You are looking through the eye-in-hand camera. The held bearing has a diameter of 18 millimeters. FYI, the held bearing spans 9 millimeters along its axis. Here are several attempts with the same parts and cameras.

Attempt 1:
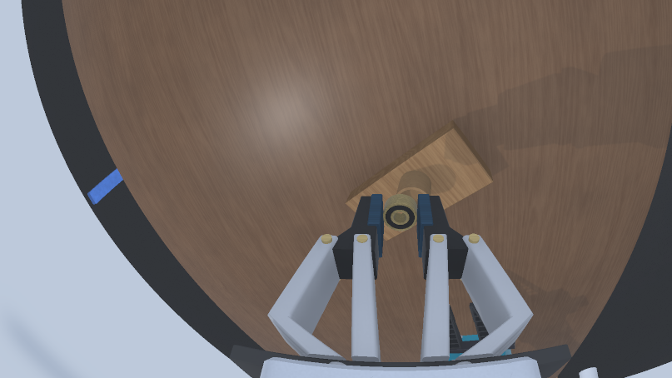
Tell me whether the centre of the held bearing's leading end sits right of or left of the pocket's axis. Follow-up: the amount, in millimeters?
6 mm left
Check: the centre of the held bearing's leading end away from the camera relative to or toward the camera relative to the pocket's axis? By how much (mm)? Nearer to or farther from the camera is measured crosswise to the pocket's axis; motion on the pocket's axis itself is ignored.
13 mm toward
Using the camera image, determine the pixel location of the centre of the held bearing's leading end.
[400, 208]
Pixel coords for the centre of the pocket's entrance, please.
[412, 201]
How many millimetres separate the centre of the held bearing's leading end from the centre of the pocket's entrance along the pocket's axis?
24 mm

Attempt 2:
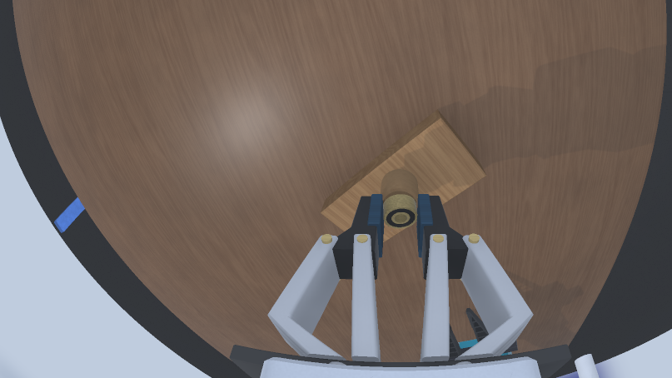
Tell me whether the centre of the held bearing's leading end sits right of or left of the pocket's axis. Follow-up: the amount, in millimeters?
0 mm
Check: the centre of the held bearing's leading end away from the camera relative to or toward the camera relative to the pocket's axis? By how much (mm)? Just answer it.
2 mm toward
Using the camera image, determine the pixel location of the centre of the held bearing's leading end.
[399, 205]
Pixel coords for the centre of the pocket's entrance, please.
[399, 205]
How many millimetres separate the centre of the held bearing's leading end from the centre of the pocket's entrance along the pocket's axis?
3 mm

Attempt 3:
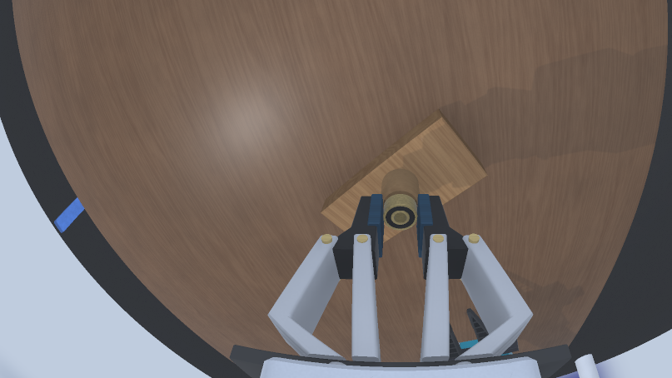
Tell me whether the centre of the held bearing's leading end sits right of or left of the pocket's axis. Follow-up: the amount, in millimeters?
0 mm
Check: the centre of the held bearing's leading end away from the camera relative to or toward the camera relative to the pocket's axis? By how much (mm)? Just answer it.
0 mm
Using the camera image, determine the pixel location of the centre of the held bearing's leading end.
[400, 207]
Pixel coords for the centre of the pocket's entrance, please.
[400, 205]
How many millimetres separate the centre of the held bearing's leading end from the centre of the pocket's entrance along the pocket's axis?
2 mm
